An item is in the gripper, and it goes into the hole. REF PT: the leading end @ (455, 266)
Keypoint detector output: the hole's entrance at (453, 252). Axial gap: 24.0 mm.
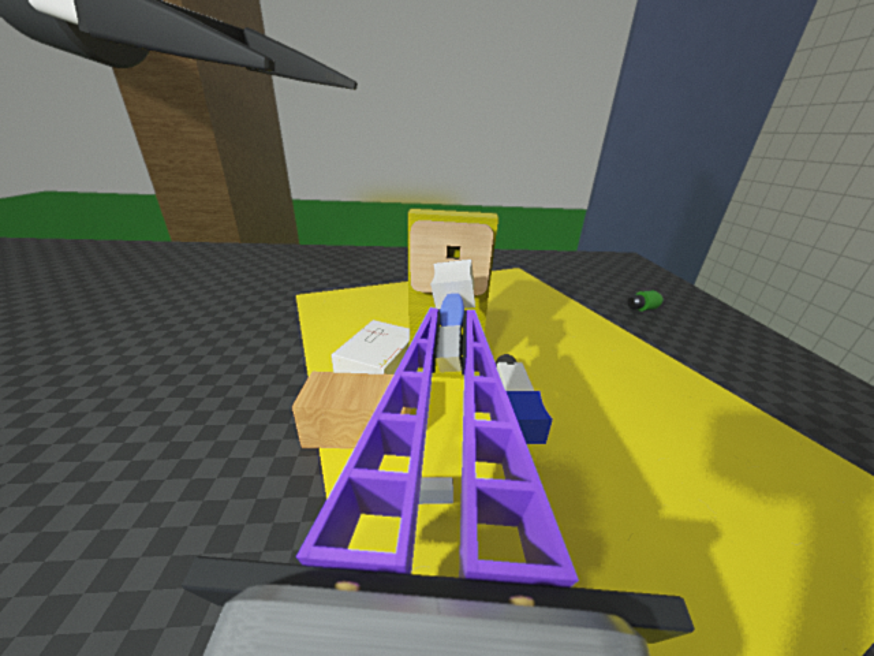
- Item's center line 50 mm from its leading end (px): (451, 326)
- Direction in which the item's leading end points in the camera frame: [0.06, -0.66, 0.75]
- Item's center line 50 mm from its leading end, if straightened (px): (452, 306)
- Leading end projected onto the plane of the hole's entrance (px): (456, 253)
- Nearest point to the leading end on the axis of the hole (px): (452, 265)

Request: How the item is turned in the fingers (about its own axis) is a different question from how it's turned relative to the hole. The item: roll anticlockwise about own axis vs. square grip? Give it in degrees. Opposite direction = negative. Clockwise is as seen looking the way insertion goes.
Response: 11

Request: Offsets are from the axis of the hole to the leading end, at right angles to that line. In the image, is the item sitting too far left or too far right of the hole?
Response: Right

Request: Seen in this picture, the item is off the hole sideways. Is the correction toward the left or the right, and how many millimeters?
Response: Toward the left, 1.9 mm

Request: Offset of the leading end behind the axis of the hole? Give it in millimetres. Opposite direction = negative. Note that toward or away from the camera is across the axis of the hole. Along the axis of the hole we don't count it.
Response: 0.5

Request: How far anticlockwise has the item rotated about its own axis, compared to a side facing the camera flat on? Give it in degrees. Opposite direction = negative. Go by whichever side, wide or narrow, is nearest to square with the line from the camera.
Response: 11

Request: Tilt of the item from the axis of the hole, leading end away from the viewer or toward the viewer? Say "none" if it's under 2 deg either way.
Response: Toward
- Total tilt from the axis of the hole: 12 deg
